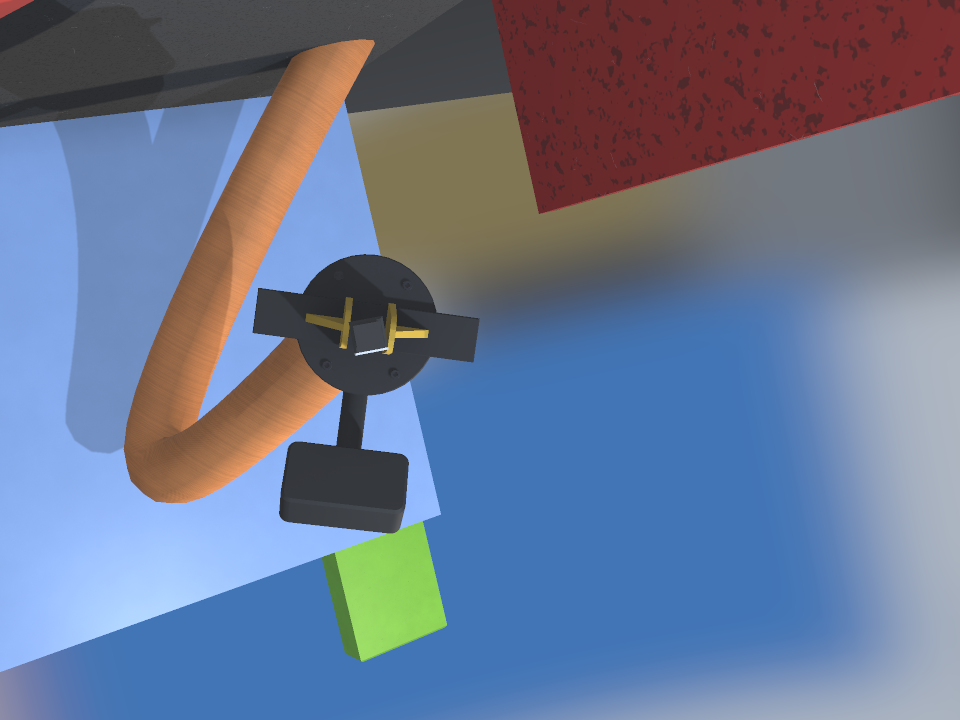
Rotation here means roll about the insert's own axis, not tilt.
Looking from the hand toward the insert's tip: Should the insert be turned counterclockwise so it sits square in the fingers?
Yes
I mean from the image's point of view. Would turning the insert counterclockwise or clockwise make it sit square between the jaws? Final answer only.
Clockwise
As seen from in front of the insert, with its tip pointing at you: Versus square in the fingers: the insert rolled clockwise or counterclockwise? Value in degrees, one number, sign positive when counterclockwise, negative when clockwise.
18.3
